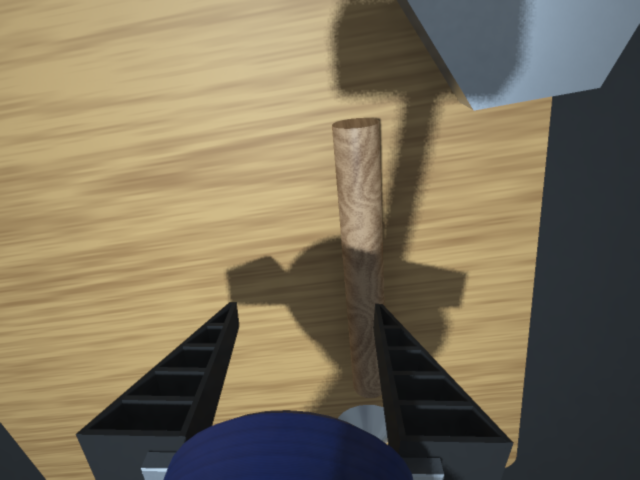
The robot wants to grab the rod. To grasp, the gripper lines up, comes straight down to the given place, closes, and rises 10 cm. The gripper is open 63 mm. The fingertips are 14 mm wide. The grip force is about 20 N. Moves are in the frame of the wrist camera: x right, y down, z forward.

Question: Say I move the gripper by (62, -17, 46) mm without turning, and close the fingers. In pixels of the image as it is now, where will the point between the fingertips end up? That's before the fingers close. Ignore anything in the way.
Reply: (416, 271)

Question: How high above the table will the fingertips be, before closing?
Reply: 12 mm

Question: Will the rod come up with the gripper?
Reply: No

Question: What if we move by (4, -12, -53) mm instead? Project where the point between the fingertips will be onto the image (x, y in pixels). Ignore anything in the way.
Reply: (312, 308)

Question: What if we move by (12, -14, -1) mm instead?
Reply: (331, 285)
